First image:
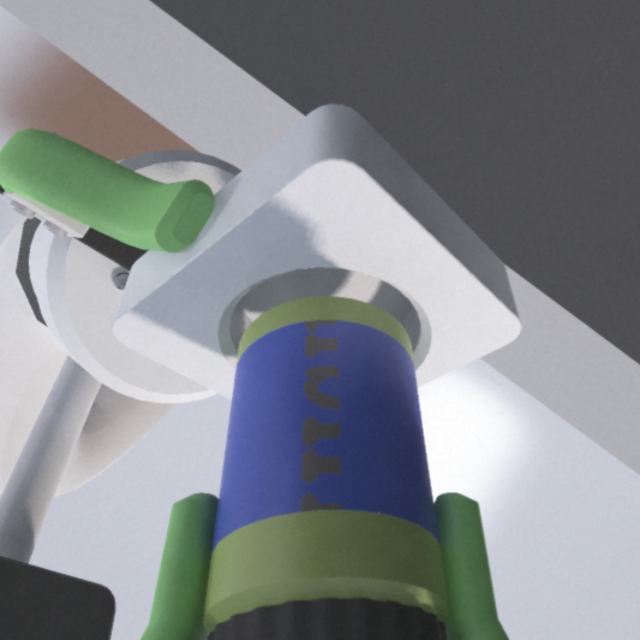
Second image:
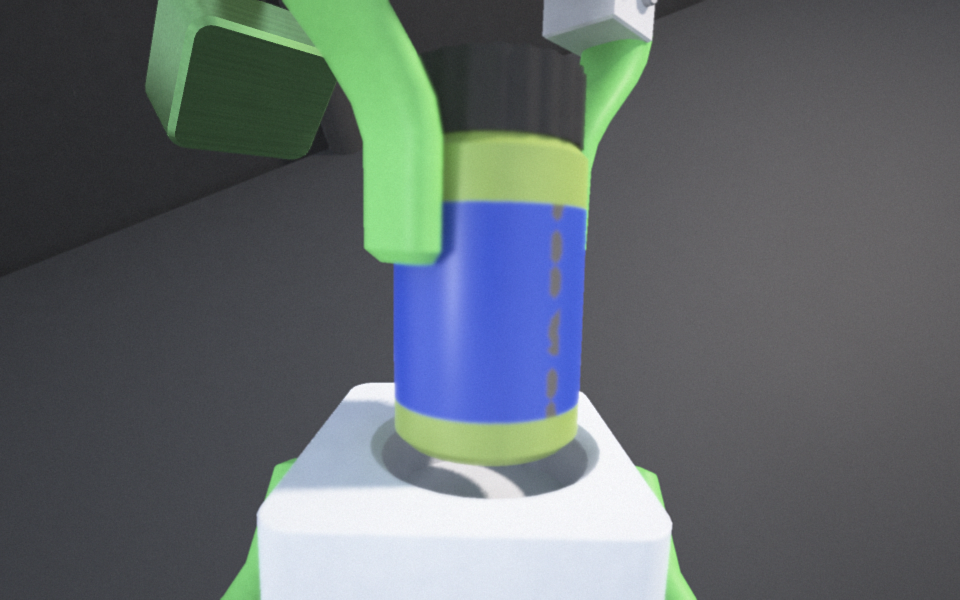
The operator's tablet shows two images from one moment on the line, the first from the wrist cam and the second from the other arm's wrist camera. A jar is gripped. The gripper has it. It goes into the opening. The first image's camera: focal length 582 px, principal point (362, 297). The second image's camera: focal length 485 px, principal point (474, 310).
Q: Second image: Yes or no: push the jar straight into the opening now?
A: No. Tilt the jar's rear end 2.4° to the near side, pivoting on its leading end. Then push it straight in.
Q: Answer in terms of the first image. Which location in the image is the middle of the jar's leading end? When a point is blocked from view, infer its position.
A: (325, 349)
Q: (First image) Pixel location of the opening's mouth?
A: (325, 343)
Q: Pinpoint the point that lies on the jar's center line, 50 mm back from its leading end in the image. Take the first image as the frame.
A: (327, 625)
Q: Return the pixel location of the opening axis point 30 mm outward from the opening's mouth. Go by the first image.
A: (322, 484)
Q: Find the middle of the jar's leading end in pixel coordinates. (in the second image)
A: (485, 431)
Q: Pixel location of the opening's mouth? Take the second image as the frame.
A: (484, 438)
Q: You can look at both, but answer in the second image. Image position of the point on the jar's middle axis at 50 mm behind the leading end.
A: (490, 162)
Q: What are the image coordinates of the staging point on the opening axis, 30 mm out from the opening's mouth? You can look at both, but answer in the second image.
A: (489, 282)
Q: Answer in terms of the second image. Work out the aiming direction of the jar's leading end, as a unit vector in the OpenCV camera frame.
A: [-0.01, 0.99, 0.12]
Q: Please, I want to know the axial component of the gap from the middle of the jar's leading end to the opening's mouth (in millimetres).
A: 1 mm
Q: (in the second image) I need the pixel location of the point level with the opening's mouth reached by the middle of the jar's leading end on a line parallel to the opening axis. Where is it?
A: (485, 438)
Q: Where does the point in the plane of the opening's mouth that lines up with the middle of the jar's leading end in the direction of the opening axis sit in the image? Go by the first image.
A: (325, 343)
